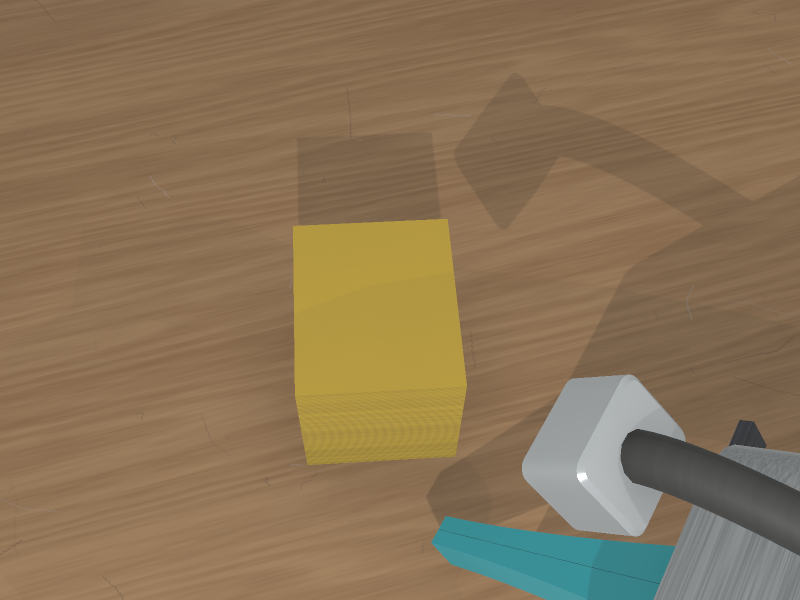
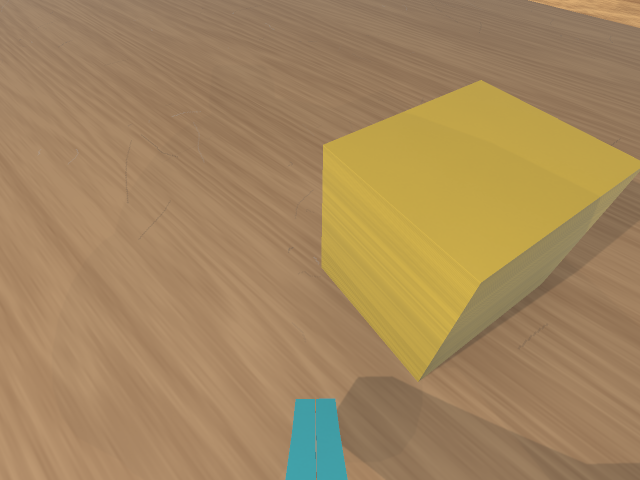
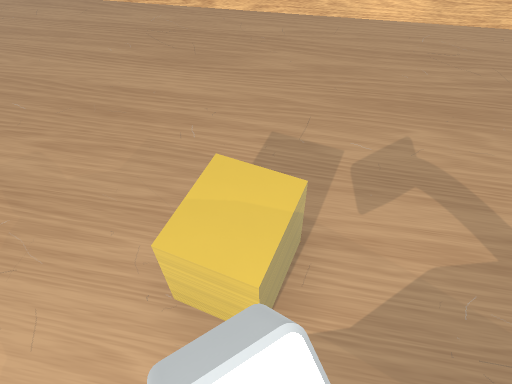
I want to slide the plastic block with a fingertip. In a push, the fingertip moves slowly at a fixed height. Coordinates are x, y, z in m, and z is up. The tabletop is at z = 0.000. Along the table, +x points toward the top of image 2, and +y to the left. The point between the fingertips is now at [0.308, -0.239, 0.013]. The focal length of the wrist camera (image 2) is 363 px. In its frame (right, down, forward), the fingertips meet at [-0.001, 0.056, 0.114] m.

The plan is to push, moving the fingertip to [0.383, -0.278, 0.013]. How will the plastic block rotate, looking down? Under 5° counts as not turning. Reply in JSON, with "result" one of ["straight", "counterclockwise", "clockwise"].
{"result": "clockwise"}

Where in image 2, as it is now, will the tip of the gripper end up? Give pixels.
[402, 234]
